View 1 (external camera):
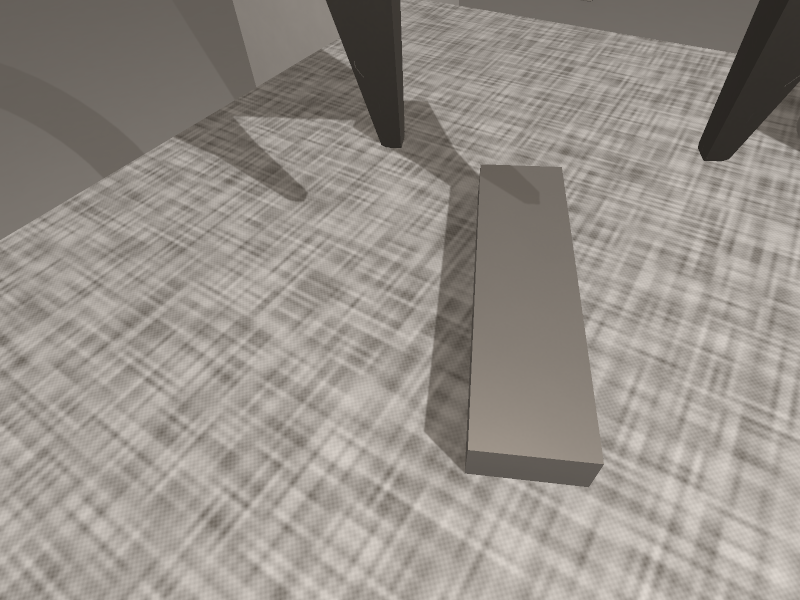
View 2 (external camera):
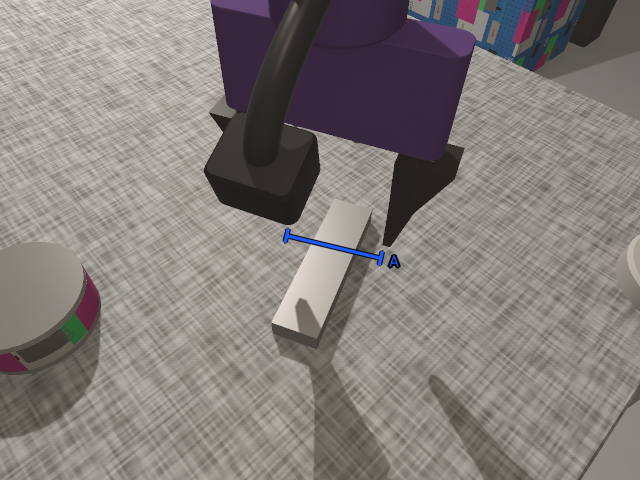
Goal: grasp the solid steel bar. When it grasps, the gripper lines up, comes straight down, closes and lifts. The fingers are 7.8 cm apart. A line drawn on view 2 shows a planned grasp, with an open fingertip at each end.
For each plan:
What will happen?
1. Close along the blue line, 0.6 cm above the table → It's held firmly, and lifts cleanly.
